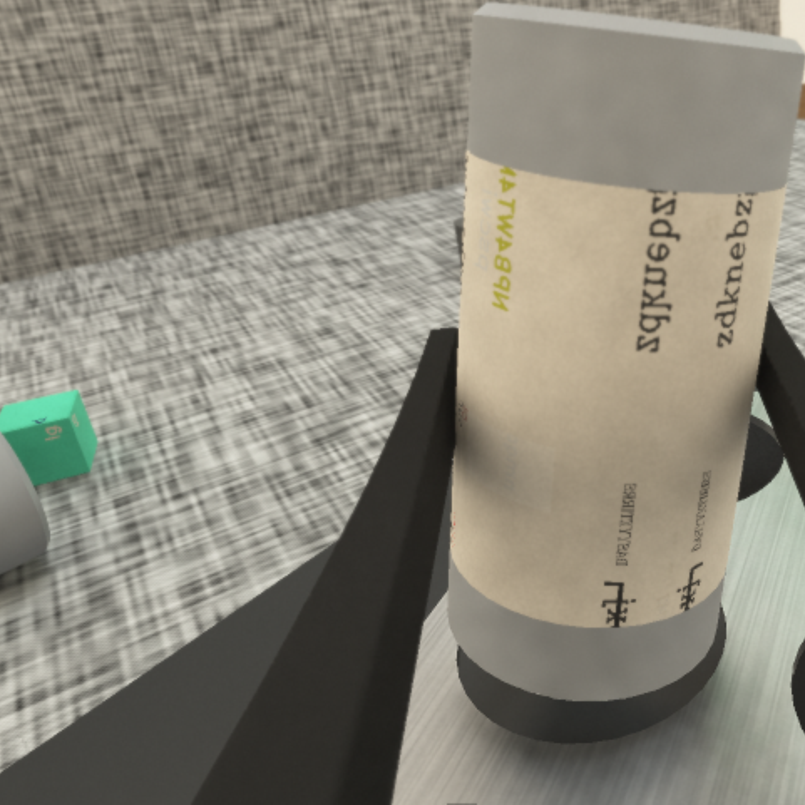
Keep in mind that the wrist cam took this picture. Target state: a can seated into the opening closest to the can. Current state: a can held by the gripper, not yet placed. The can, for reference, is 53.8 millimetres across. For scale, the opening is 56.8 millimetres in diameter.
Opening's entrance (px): [592, 630]
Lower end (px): [583, 612]
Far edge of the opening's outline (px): [581, 547]
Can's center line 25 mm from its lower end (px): [594, 503]
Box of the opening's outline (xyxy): [457, 545, 725, 742]
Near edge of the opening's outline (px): [607, 740]
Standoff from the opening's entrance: 9.3 mm
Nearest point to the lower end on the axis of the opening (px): [587, 596]
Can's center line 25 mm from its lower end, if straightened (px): [570, 510]

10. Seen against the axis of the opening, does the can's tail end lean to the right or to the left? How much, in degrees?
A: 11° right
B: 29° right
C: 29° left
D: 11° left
A

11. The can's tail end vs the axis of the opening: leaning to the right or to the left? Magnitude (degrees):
11° right

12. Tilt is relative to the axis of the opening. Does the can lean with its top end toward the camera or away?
away

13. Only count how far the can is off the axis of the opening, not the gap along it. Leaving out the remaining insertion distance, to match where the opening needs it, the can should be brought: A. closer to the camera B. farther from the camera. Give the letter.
B
